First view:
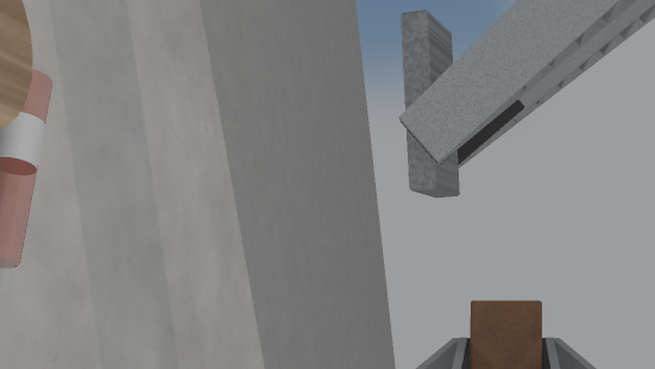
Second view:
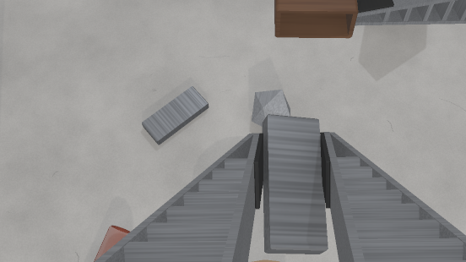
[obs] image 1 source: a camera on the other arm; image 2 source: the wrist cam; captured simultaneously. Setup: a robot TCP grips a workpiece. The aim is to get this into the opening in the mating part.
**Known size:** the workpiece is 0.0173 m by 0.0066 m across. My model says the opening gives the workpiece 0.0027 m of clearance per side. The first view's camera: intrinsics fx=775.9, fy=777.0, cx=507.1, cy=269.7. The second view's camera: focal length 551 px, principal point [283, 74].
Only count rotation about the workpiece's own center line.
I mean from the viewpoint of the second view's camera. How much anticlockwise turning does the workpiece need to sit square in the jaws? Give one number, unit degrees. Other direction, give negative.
+18
